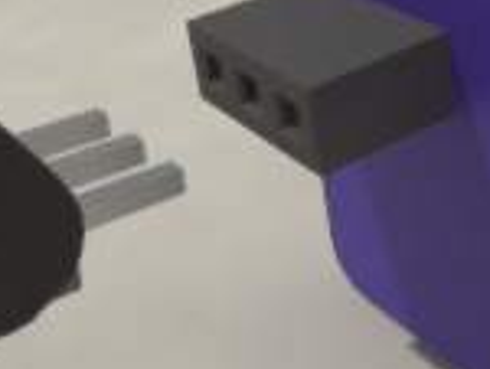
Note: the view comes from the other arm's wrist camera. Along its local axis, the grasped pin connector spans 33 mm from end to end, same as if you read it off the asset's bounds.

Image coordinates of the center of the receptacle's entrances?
[248, 94]

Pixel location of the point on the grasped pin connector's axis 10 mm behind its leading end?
[72, 171]

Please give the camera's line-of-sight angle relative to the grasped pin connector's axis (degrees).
70 deg

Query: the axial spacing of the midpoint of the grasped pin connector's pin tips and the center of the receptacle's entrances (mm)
19.7 mm

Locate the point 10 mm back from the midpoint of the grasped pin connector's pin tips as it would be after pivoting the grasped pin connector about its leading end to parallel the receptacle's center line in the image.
[72, 175]

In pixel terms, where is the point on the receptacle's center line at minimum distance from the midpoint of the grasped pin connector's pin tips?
[131, 141]

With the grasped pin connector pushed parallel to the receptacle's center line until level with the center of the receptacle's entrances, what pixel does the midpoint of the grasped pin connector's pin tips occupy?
[257, 98]

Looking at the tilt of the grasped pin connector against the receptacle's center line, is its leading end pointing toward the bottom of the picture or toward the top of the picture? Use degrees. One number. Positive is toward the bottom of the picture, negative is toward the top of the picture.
3

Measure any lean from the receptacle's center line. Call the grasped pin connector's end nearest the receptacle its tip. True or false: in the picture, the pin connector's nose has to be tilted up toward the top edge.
True

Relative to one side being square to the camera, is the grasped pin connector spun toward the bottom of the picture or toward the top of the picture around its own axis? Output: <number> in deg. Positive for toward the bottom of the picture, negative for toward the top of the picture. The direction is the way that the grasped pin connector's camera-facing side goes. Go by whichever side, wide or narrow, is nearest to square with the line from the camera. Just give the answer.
27

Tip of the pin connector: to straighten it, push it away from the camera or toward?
Toward

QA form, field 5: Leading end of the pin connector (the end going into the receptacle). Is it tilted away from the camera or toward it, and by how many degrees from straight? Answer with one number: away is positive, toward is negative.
4°

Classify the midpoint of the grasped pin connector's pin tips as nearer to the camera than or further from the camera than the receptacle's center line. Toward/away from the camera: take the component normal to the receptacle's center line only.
nearer
